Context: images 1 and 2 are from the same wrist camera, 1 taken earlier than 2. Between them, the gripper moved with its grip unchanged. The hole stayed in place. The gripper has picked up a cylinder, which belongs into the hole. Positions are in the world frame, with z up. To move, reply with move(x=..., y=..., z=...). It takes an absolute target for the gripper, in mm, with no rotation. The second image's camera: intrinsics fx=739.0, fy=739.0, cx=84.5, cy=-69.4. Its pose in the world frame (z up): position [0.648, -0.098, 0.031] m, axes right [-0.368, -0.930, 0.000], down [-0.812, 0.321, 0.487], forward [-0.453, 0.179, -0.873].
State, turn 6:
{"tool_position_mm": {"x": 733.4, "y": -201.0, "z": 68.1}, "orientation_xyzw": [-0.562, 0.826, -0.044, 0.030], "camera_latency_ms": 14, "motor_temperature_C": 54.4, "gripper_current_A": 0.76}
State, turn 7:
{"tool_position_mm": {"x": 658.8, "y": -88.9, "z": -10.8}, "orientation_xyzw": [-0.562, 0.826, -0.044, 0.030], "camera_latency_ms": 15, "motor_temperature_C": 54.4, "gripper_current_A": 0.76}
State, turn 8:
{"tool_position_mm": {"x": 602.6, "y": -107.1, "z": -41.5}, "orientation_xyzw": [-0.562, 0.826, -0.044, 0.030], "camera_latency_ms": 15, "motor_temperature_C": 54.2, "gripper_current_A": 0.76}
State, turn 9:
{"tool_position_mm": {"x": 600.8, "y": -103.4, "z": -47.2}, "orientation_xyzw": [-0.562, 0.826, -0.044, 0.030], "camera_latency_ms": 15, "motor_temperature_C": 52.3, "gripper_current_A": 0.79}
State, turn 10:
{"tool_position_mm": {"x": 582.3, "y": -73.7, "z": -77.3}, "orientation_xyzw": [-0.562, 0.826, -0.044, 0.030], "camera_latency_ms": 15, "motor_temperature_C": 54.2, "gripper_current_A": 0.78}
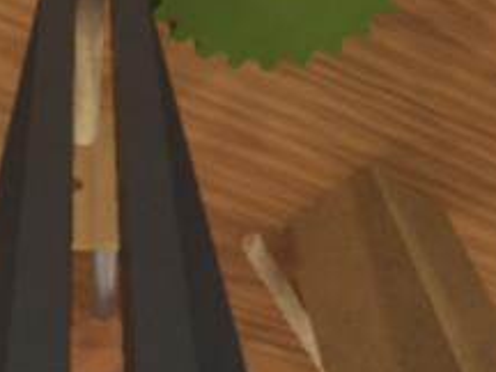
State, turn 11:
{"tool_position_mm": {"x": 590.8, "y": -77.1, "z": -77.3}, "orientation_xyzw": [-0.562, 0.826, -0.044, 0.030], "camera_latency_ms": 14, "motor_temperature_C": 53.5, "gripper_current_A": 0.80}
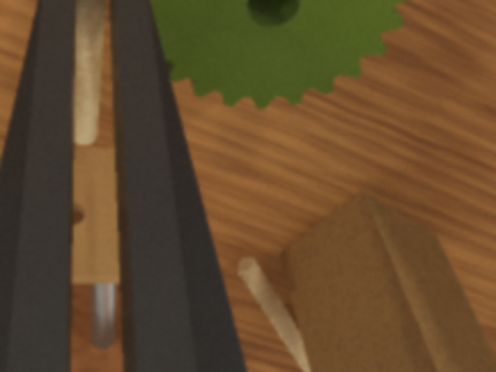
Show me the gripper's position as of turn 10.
{"x": 582.3, "y": -73.7, "z": -77.3}
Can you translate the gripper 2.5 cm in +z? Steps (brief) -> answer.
Now at {"x": 590.8, "y": -77.1, "z": -77.3}
Move by {"x": 0.0, "y": 0.0, "z": 25.0}
x: 590.8 + 0.0 = 590.8
y: -77.1 + 0.0 = -77.1
z: -77.3 + 25.0 = -52.3
=> move(x=590.8, y=-77.1, z=-52.3)
